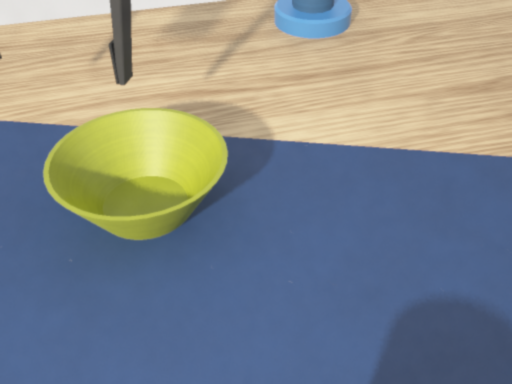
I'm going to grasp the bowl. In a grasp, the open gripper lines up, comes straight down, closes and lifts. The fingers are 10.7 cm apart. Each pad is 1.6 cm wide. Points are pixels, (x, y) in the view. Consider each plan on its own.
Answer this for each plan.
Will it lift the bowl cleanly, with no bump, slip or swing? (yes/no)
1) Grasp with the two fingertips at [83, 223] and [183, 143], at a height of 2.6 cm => no
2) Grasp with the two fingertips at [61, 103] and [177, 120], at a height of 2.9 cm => no
